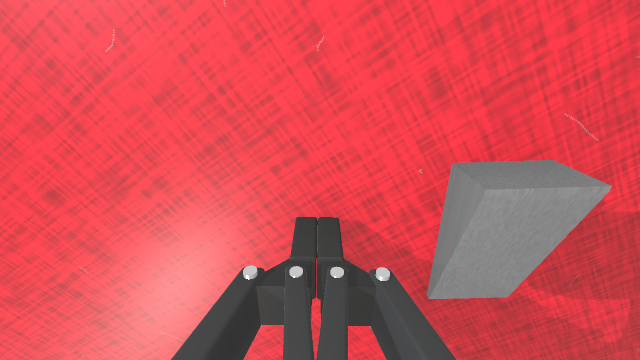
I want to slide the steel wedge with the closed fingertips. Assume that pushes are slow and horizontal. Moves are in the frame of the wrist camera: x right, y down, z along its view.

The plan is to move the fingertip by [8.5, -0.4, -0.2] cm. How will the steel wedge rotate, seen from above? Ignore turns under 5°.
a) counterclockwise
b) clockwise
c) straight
c

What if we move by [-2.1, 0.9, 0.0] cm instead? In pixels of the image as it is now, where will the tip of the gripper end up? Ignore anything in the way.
[273, 254]

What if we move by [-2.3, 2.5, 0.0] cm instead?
[268, 289]
